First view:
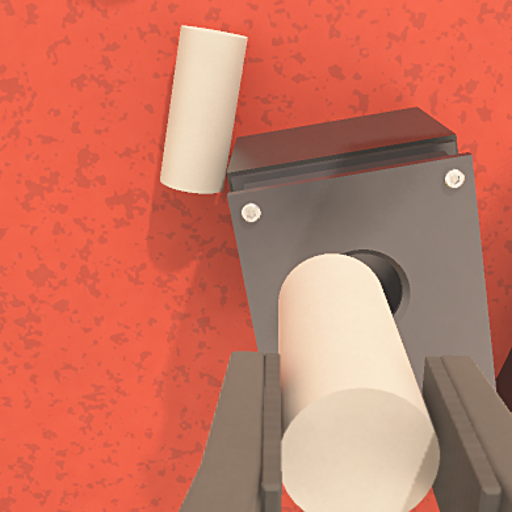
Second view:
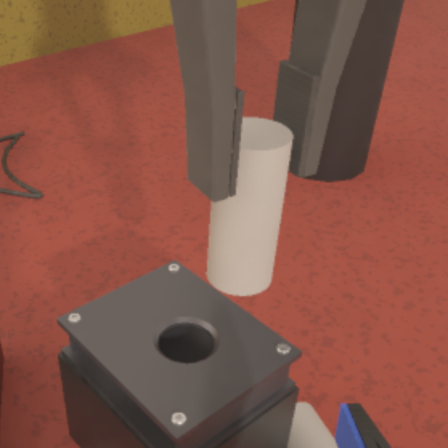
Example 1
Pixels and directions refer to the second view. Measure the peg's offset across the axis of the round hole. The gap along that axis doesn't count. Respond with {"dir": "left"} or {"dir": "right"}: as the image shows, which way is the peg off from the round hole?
{"dir": "right"}
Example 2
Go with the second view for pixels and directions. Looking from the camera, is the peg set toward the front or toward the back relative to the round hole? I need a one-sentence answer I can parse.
It is set toward the front.
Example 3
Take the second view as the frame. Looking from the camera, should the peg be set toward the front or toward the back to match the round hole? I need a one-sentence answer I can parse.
It should be set toward the back.
